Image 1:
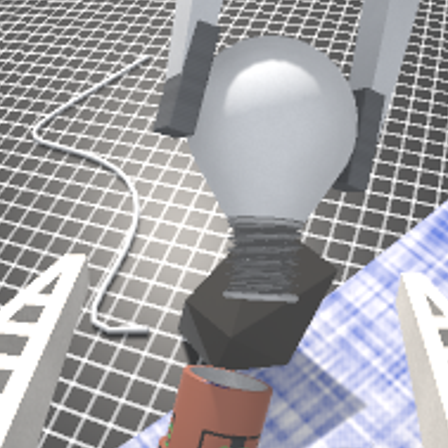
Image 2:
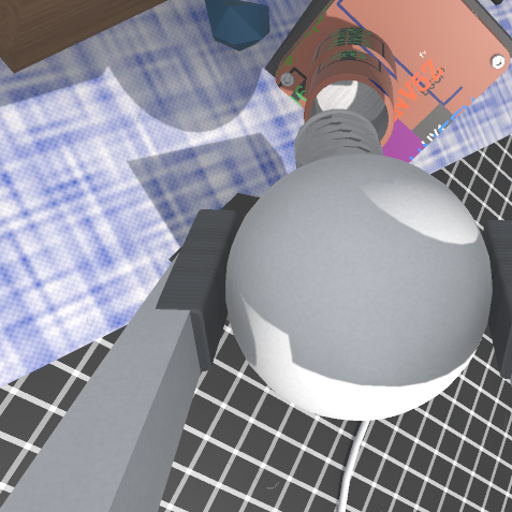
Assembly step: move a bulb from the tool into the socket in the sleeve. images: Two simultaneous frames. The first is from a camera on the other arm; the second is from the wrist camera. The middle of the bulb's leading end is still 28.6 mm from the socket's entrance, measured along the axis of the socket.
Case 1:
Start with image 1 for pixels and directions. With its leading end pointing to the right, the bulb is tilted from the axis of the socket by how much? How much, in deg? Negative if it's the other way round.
+10

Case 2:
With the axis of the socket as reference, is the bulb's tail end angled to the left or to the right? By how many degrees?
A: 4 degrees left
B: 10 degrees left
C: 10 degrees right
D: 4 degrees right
B

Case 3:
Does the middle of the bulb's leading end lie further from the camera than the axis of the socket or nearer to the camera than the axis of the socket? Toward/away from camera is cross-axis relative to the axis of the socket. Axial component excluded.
nearer

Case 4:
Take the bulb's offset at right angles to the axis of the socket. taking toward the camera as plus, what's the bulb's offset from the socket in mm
+1.4 mm

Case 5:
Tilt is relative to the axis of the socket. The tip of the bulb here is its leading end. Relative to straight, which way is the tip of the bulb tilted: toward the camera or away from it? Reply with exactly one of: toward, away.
toward

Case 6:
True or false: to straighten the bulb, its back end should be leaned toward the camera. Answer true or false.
true

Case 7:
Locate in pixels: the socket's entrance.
(228, 378)

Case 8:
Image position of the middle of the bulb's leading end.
(260, 299)

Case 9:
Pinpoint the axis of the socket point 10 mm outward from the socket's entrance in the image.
(236, 349)

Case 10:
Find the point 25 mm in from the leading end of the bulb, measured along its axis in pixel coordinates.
(265, 223)

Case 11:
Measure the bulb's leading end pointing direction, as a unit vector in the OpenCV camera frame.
[-0.07, 0.99, -0.10]

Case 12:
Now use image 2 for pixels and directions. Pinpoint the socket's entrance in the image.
(349, 119)

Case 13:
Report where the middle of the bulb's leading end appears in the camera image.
(337, 145)

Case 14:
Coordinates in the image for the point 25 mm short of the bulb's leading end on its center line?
(345, 194)

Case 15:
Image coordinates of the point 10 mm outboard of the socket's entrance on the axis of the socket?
(348, 130)

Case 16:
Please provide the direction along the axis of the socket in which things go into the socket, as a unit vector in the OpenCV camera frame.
[-0.02, -0.57, 0.82]

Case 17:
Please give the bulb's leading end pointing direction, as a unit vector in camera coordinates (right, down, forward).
[-0.15, -0.66, 0.73]

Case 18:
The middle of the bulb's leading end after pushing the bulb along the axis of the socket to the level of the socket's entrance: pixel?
(341, 110)

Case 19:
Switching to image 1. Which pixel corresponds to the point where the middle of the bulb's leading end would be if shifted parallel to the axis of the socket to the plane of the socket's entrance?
(239, 381)
